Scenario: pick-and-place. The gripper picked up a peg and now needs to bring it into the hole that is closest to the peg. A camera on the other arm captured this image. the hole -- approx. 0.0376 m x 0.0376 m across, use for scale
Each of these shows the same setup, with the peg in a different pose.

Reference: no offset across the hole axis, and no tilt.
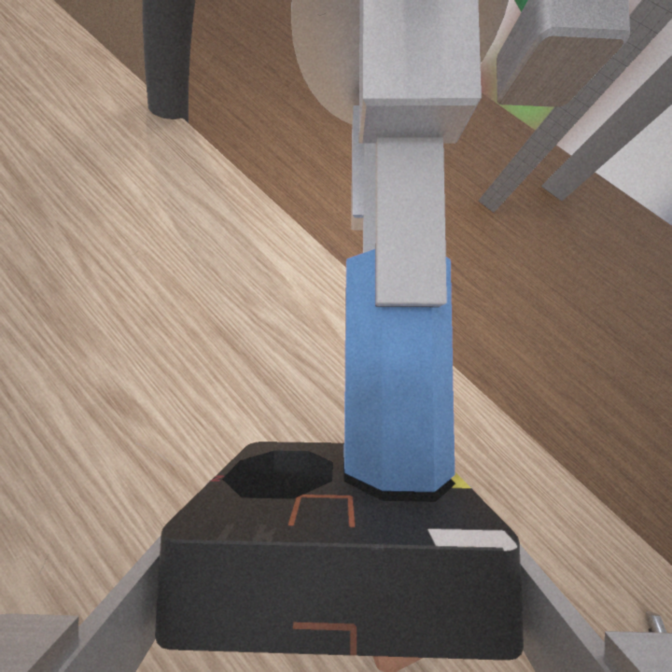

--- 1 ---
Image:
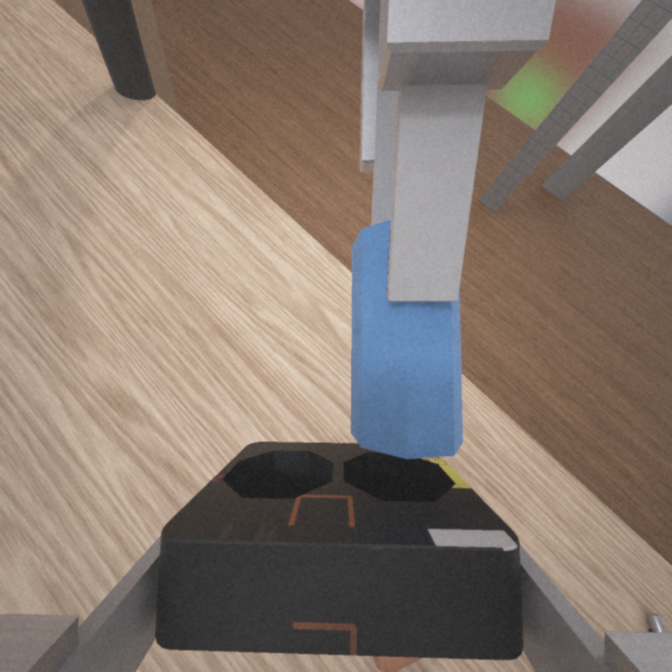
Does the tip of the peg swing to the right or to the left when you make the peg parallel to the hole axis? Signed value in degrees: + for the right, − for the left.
0
